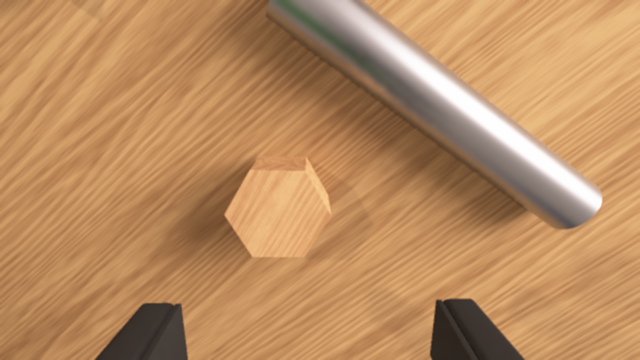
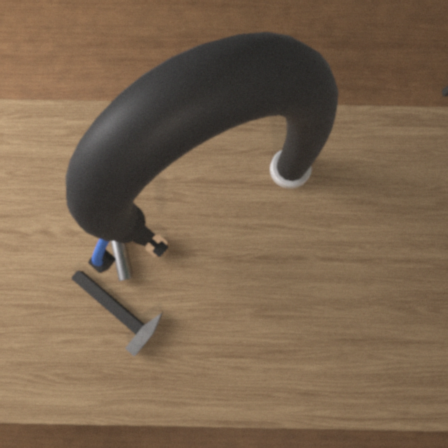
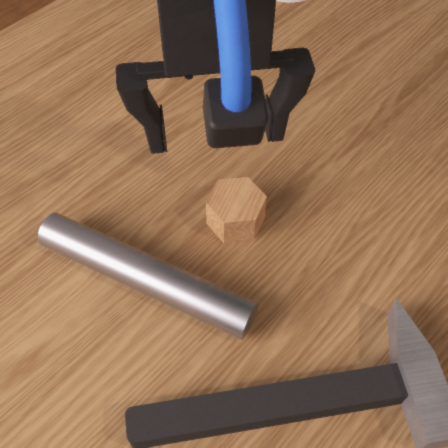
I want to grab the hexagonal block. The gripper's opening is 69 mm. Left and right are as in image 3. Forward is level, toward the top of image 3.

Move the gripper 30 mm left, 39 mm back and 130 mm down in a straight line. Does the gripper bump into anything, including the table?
Yes
